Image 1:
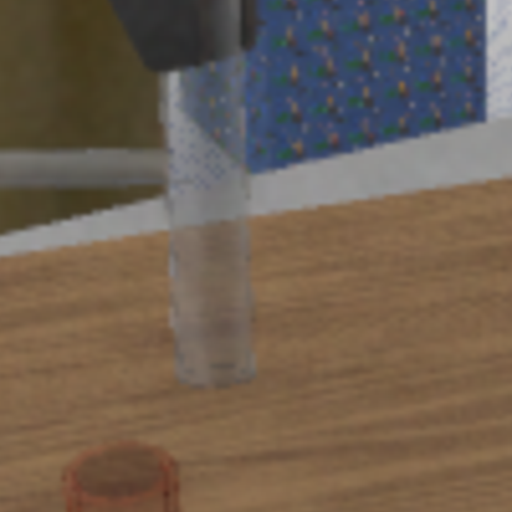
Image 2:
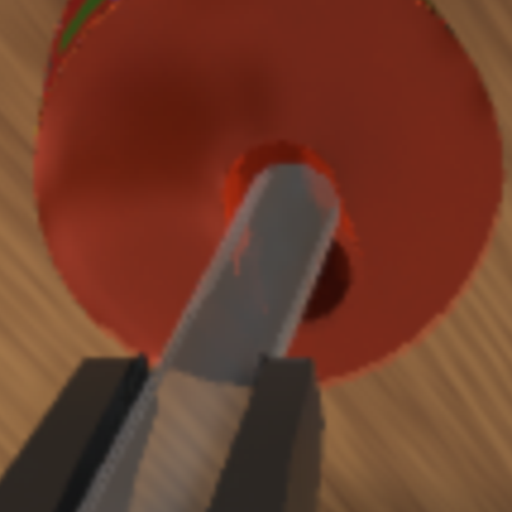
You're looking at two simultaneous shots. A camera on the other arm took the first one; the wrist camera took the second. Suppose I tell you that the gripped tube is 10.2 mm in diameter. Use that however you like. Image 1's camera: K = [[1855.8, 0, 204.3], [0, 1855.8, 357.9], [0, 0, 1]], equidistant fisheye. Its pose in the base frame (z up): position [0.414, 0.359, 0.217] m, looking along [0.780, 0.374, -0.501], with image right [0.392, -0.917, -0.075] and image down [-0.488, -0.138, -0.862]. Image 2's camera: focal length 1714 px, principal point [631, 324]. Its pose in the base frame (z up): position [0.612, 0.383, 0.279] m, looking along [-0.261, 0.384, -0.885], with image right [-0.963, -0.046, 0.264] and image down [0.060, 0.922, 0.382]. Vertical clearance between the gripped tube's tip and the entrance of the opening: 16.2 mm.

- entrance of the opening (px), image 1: [119, 472]
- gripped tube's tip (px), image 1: [215, 376]
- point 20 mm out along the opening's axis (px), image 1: [104, 342]
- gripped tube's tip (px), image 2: [294, 206]
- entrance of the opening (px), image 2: [301, 275]
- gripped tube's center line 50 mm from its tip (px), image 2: [182, 447]
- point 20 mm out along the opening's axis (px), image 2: [317, 340]
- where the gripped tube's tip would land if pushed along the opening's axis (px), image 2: [281, 162]
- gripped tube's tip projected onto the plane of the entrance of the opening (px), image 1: [224, 482]
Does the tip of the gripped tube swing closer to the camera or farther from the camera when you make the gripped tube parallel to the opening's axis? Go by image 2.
farther
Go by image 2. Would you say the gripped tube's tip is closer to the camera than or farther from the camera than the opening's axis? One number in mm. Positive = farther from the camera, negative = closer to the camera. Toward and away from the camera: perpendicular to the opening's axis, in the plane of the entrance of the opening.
-15
